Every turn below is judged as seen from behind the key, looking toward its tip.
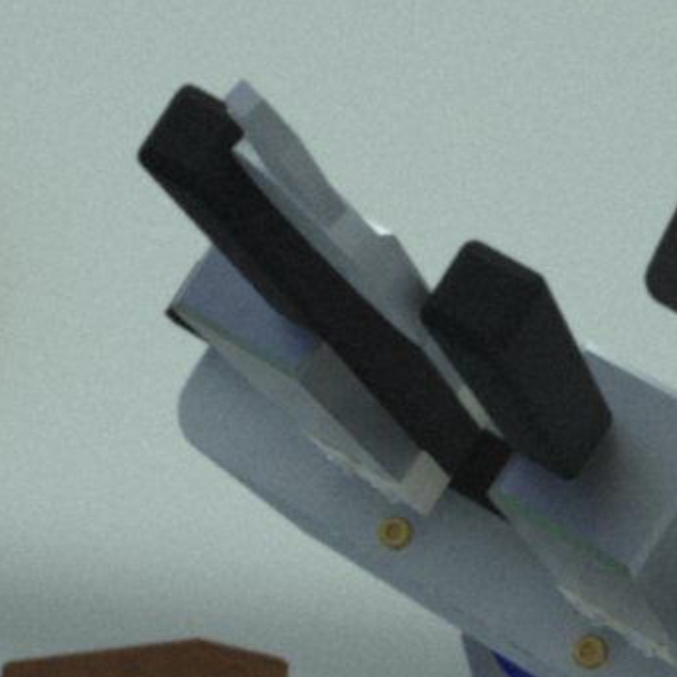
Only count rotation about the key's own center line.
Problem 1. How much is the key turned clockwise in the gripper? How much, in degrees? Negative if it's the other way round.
-13
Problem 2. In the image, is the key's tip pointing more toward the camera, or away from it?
toward
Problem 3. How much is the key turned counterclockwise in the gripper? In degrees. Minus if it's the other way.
13
